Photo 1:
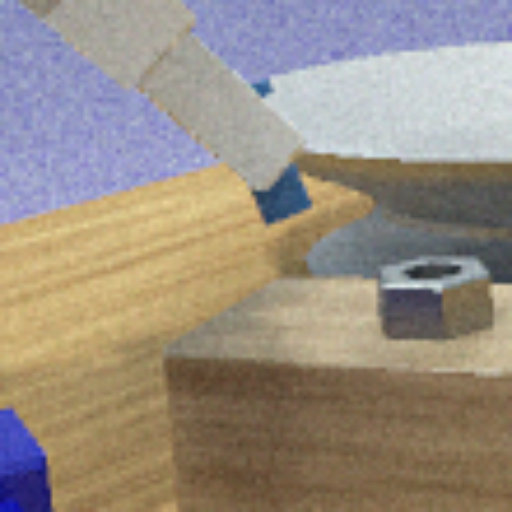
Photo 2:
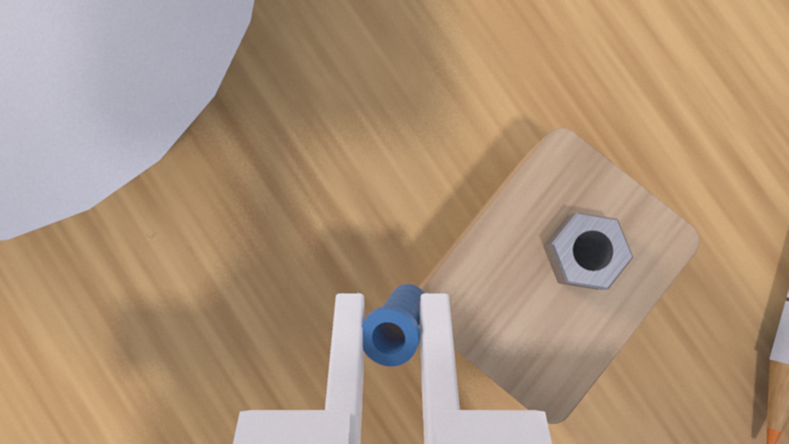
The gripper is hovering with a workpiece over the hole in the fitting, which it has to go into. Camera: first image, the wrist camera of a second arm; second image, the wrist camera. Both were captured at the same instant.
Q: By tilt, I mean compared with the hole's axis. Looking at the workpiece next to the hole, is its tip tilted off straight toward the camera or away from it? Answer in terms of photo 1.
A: Its tip is tilted off toward the camera.
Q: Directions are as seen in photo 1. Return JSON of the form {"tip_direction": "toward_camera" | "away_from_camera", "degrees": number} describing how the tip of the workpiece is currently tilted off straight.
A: {"tip_direction": "toward_camera", "degrees": 7}
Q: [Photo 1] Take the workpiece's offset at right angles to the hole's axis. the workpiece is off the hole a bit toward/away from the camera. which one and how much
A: away, 30.1 mm
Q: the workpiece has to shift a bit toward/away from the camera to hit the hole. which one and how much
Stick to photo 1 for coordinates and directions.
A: toward, 30.1 mm
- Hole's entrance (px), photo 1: (432,271)
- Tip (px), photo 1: (289,215)
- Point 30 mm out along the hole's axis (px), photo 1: (417,29)
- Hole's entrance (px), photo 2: (593,250)
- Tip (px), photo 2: (408,302)
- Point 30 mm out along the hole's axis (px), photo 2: (657,240)
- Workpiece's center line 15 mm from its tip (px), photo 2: (392,331)
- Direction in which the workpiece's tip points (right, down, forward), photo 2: [0.19, -0.19, 0.96]
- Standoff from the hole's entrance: 1.3 mm
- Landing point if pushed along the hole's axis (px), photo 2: (408,302)
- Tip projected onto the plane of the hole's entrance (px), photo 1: (289,224)
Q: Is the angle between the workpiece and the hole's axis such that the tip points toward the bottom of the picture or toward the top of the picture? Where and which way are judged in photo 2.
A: Up
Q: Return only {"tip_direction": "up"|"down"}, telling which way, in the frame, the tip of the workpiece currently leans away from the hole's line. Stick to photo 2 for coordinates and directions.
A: {"tip_direction": "up"}
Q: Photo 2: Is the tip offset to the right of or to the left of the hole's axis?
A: Left
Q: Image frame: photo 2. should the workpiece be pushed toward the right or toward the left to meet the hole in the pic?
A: toward the right
